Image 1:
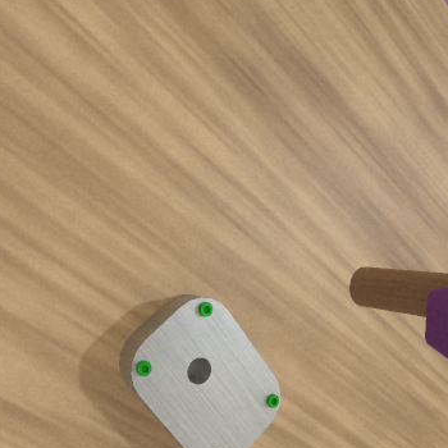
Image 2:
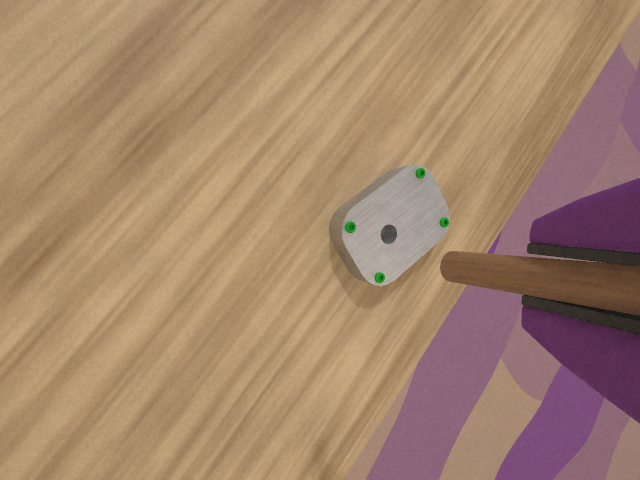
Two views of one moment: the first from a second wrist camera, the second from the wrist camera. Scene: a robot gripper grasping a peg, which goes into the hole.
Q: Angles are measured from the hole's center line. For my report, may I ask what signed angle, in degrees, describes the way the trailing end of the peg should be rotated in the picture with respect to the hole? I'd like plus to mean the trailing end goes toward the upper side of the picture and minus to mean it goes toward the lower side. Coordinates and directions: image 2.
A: -3°
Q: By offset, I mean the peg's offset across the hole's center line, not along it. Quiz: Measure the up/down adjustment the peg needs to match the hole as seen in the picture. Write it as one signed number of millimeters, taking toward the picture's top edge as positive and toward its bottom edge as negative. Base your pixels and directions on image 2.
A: +6.1 mm
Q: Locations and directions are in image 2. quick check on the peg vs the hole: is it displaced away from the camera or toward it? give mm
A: toward the camera, 29.2 mm
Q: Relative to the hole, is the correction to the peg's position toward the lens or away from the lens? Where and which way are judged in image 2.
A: Away from the lens
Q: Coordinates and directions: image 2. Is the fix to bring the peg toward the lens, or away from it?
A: Away from the lens, 29.2 mm.
